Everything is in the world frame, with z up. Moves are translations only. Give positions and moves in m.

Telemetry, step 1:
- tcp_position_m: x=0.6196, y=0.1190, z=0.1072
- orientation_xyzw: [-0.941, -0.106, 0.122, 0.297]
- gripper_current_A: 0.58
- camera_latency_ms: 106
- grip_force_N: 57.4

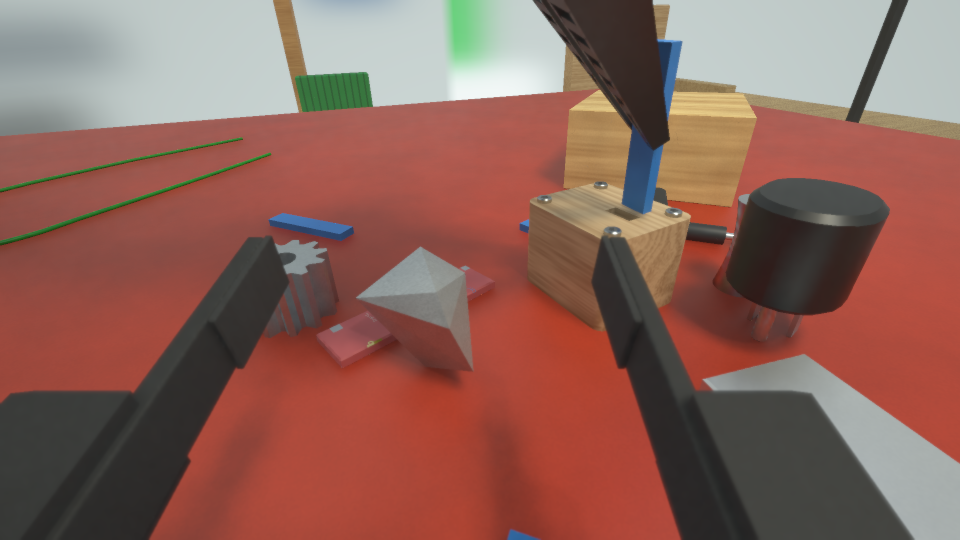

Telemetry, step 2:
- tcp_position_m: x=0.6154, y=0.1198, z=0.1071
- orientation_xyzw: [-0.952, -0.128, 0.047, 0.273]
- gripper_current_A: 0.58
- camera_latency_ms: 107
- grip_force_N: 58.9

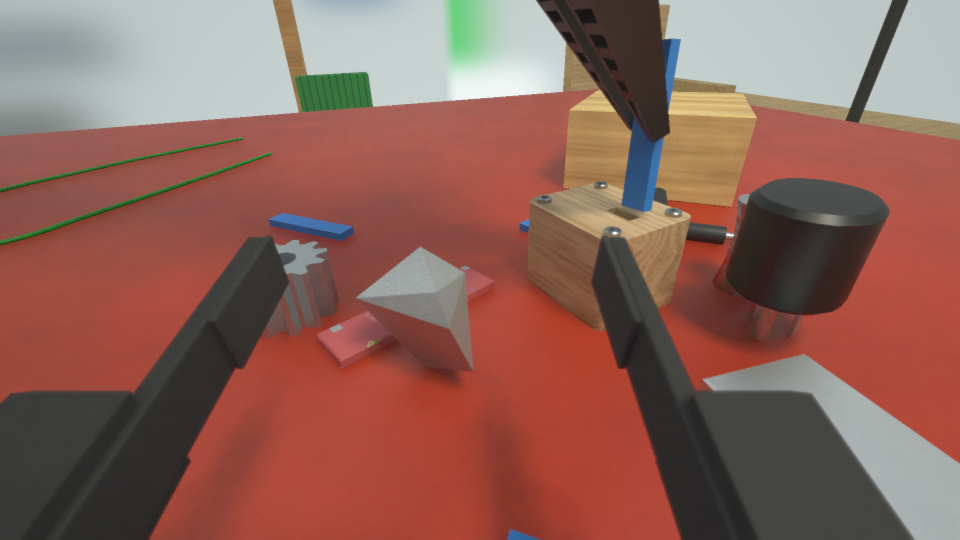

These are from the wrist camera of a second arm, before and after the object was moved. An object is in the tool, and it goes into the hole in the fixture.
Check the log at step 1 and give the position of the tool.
x=0.6196, y=0.1190, z=0.1072
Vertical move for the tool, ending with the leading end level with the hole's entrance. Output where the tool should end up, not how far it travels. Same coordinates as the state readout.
x=0.6154, y=0.1198, z=0.1048
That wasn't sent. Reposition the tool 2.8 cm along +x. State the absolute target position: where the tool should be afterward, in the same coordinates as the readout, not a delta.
x=0.6434, y=0.1198, z=0.1071
